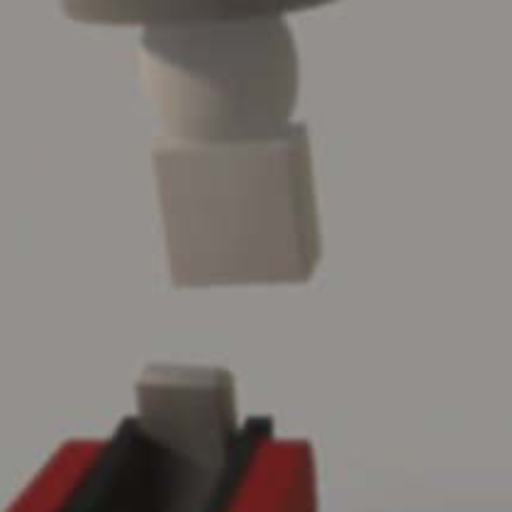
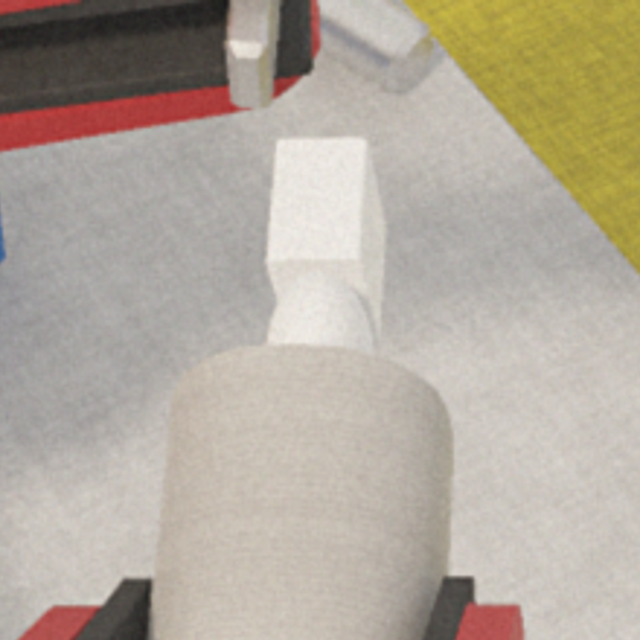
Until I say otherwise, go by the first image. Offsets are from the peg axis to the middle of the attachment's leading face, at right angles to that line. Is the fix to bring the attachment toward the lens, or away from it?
Toward the lens, 5.1 mm.

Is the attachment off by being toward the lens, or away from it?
Away from the lens, 5.1 mm.

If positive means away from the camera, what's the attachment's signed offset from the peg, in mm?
+5.1 mm

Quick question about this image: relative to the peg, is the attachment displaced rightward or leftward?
It's displaced rightward.

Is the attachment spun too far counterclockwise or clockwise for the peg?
Counterclockwise

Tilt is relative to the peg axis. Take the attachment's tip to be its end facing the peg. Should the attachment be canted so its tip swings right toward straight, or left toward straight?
Left

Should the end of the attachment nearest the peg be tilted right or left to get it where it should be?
left

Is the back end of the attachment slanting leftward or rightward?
It slants leftward.
